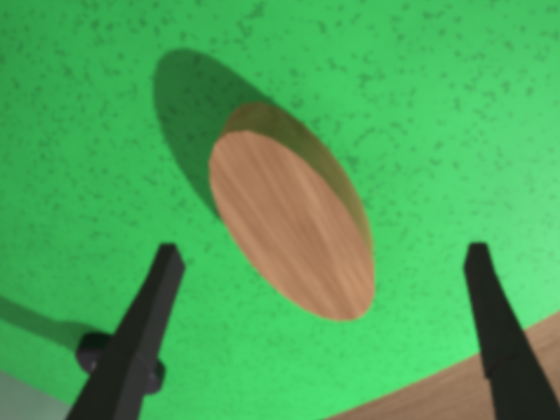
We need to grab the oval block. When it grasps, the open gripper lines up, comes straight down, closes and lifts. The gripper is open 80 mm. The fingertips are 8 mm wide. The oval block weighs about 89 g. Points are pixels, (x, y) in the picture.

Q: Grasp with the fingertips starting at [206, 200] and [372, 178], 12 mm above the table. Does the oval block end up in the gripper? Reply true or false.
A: true
